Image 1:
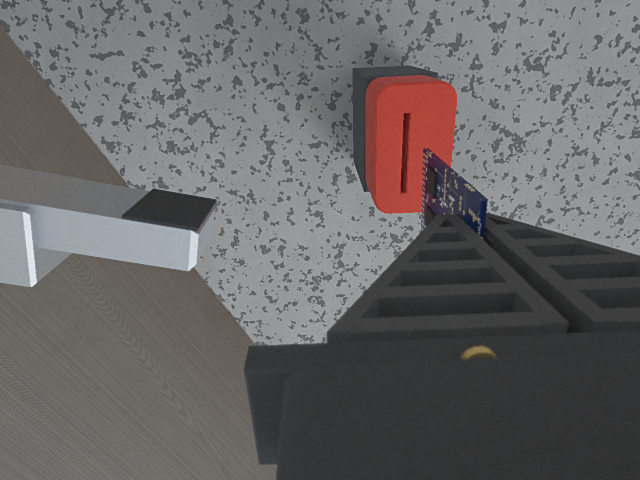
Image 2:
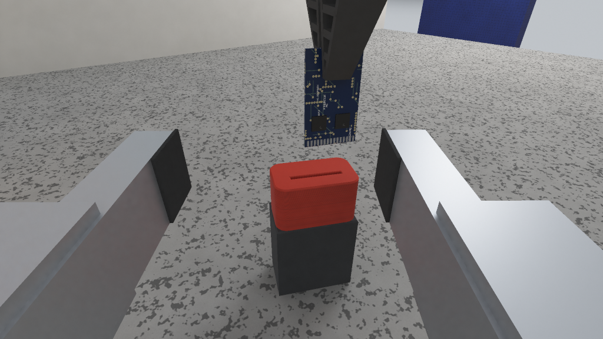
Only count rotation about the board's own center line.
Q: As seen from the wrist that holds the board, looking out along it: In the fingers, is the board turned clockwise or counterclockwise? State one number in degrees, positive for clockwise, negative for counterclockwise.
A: -2
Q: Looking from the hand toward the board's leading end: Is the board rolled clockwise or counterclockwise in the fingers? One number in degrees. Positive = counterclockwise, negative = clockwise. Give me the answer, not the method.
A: +2
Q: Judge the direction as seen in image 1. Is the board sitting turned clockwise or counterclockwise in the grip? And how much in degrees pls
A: 2° counterclockwise
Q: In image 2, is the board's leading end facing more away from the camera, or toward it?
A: away
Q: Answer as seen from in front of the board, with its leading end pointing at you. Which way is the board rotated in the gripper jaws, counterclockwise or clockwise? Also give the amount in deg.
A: 2° clockwise
